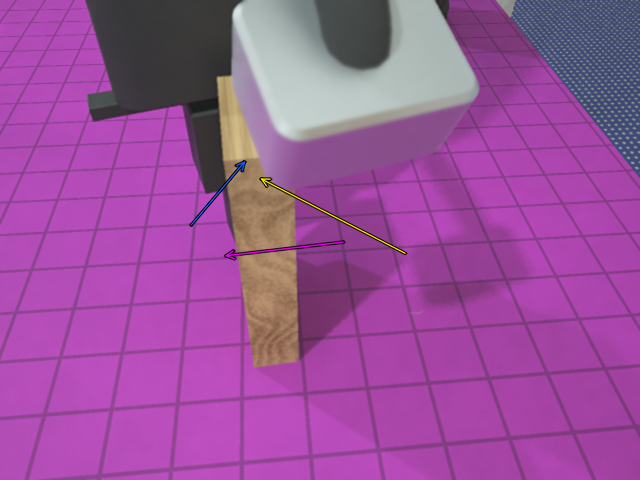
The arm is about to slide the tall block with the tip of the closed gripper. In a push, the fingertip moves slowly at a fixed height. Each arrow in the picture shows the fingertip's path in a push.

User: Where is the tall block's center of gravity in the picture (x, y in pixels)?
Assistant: (263, 237)
